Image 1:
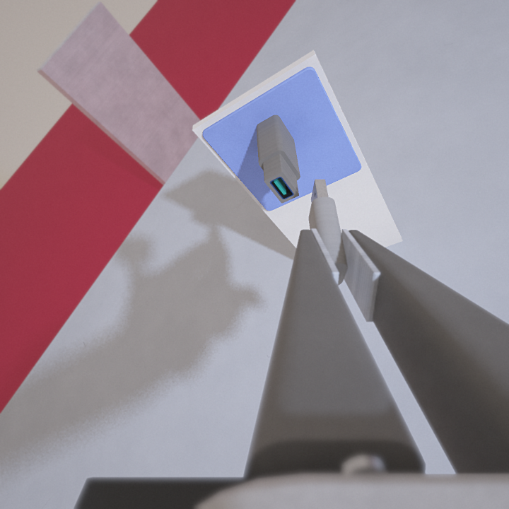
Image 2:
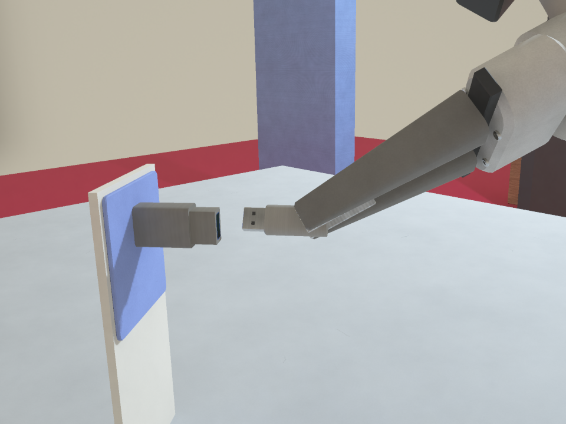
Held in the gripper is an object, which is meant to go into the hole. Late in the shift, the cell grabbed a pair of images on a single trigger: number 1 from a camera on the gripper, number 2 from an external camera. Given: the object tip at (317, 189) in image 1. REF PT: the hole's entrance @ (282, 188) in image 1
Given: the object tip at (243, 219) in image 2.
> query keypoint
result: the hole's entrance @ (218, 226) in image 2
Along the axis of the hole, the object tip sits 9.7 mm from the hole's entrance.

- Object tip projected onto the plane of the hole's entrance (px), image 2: (225, 218)

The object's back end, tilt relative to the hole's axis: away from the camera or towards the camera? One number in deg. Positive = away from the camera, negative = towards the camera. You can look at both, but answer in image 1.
1

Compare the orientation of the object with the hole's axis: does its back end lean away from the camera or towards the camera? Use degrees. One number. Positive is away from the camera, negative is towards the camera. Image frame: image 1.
1
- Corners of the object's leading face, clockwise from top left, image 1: (314, 178), (325, 178), (320, 199), (310, 199)
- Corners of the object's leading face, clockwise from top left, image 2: (243, 207), (245, 209), (243, 231), (241, 228)
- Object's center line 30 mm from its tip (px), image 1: (326, 244)

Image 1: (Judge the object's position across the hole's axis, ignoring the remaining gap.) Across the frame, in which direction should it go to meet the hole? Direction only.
left
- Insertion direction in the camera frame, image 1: [-0.04, -0.80, 0.60]
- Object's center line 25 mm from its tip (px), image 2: (290, 220)
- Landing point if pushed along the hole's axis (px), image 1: (314, 174)
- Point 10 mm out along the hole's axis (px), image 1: (283, 203)

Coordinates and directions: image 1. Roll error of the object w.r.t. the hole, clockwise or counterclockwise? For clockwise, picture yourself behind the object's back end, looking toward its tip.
Clockwise

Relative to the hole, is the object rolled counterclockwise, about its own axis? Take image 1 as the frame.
No

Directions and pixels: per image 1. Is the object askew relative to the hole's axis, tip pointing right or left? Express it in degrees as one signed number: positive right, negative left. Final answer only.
2

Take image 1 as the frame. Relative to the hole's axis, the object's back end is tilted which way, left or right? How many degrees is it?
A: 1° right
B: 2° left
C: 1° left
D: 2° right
B

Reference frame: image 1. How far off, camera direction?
4.6 mm too close to the camera.

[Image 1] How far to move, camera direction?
4.6 mm away from the camera.
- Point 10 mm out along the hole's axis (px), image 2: (237, 226)
